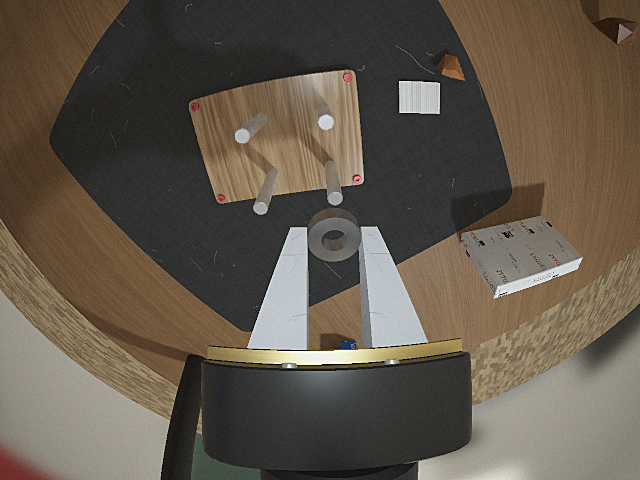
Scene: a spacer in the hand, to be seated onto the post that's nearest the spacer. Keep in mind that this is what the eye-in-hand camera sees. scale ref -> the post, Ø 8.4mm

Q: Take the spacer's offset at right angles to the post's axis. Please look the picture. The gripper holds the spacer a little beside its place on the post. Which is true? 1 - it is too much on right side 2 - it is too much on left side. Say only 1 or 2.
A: 2
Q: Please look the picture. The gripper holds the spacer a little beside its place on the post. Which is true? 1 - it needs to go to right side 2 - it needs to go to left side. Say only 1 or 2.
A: 1
